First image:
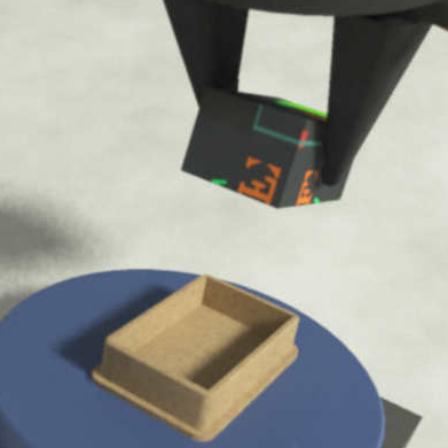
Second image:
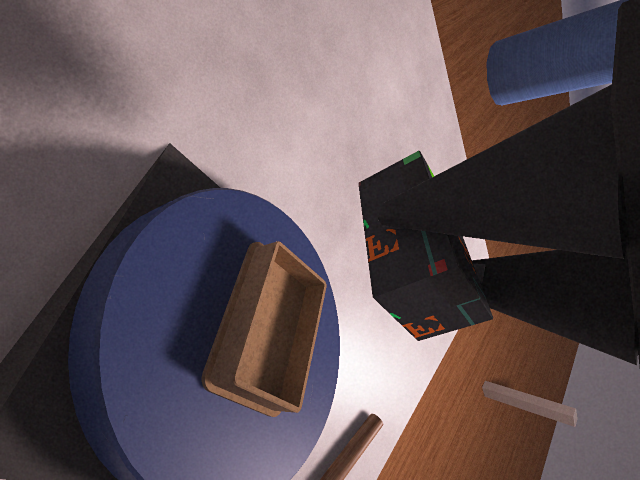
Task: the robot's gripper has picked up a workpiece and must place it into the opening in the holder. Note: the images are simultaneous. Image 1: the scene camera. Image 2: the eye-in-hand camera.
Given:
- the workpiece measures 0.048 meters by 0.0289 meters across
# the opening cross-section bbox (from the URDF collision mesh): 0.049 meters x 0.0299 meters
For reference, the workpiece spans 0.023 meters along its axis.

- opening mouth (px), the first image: [207, 327]
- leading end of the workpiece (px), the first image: [264, 186]
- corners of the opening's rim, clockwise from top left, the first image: [111, 339], [206, 276], [294, 315], [208, 390]
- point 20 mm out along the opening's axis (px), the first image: [220, 263]
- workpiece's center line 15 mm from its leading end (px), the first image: [281, 134]
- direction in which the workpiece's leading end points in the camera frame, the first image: [-0.28, 0.94, 0.19]
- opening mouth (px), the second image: [288, 323]
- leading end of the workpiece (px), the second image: [385, 257]
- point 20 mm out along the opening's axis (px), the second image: [334, 318]
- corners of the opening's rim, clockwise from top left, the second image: [279, 245], [324, 284], [299, 407], [237, 379]
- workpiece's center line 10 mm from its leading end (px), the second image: [414, 245]
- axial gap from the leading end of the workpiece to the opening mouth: 36.7 mm
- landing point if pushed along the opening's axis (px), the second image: [300, 274]
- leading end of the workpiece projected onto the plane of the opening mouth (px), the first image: [240, 300]
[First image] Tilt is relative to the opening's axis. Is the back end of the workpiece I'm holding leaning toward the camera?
No.
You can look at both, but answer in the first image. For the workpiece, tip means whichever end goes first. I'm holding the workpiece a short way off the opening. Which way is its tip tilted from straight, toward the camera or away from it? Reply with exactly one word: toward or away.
toward
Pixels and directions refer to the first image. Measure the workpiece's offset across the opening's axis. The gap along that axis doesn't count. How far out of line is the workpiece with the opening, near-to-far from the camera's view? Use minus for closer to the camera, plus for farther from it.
+18.7 mm
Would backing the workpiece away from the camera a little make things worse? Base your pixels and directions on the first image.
Yes
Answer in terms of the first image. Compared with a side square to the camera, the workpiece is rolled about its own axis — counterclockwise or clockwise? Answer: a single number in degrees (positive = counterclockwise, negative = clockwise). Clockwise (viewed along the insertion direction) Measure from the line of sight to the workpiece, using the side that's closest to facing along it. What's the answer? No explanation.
-21
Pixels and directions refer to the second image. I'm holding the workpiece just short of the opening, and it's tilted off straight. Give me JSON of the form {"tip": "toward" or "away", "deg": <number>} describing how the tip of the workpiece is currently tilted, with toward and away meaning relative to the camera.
{"tip": "toward", "deg": 8}
